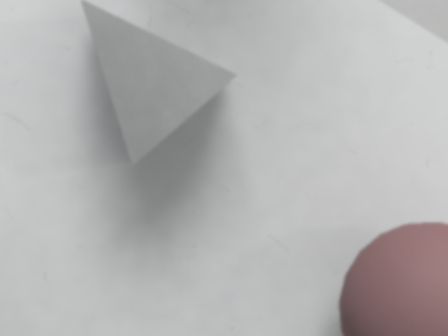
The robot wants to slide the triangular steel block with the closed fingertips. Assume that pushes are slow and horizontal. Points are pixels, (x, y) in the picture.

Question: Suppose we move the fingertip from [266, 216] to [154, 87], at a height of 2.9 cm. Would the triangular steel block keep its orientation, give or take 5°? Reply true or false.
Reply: true
